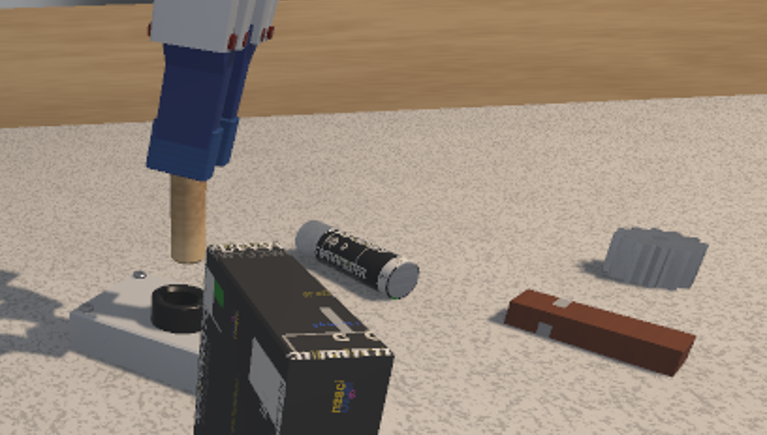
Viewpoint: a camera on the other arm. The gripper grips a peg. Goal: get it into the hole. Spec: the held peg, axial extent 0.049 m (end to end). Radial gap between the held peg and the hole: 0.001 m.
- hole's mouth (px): [180, 295]
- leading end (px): [187, 259]
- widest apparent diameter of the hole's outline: 38 px
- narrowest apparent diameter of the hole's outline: 16 px
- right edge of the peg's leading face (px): [201, 259]
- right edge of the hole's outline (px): [200, 296]
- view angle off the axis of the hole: 65°
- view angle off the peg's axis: 69°
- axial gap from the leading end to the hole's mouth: 16 mm
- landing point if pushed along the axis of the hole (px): [185, 296]
